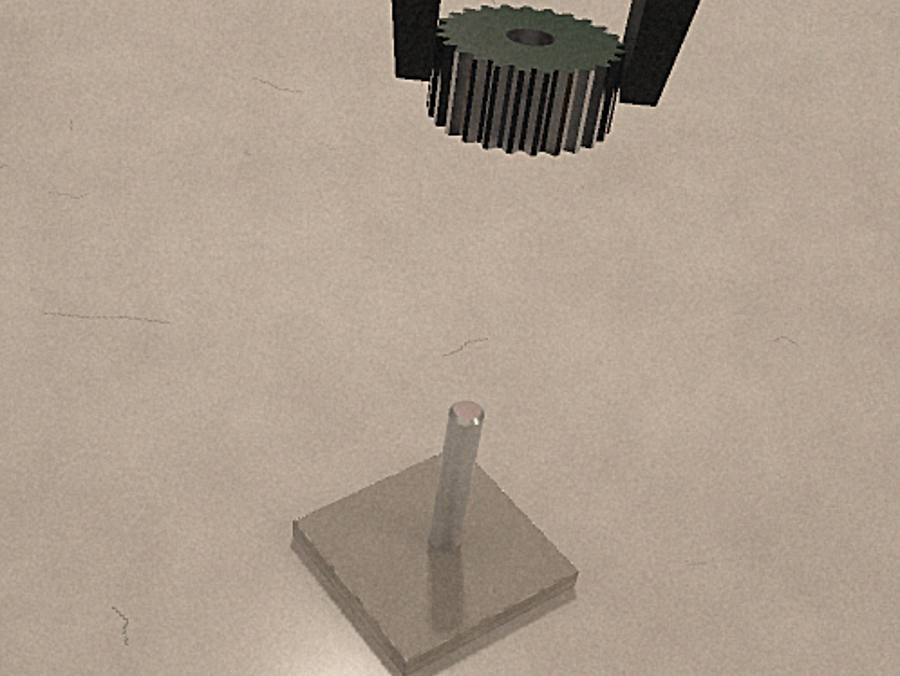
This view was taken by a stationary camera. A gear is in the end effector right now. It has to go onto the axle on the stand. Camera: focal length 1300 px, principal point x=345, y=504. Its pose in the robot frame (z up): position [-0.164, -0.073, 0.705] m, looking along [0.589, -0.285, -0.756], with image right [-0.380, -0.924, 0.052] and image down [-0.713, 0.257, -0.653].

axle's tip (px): x=467, y=409
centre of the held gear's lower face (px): x=517, y=117
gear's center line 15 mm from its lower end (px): x=529, y=41
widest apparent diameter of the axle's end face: 27 px
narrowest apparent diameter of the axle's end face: 19 px
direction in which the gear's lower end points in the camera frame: [-0.07, 0.78, 0.63]
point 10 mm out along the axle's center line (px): x=472, y=380
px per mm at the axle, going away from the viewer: 2.9
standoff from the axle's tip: 81.6 mm
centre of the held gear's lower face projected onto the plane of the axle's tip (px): x=467, y=409

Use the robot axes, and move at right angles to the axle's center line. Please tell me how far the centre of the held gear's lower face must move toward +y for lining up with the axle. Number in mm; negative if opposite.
-0.1

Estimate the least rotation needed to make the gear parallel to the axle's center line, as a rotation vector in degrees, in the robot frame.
[-5, -9, 0]

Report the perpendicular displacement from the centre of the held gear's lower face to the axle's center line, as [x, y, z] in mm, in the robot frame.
[0.0, -0.1, 0.0]

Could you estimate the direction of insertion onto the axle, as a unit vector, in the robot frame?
[0.00, 0.00, -1.00]

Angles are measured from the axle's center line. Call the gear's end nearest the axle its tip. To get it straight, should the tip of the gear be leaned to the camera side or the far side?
Lean it 10° to the far side.

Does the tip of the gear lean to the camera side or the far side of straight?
It leans to the camera side, by 10°.
